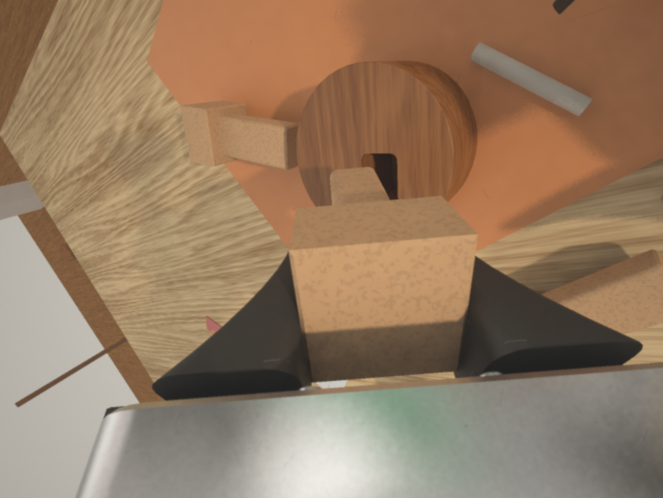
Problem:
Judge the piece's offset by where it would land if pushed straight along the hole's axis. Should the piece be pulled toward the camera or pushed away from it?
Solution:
pushed
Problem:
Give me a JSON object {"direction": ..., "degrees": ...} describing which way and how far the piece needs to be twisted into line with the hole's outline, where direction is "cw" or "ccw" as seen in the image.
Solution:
{"direction": "ccw", "degrees": 2}
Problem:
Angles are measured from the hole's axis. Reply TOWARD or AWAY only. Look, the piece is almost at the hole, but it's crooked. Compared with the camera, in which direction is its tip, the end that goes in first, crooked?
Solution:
AWAY
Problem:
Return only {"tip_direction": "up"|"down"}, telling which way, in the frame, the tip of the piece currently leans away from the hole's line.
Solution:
{"tip_direction": "up"}
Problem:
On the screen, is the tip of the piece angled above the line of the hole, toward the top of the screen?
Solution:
Yes
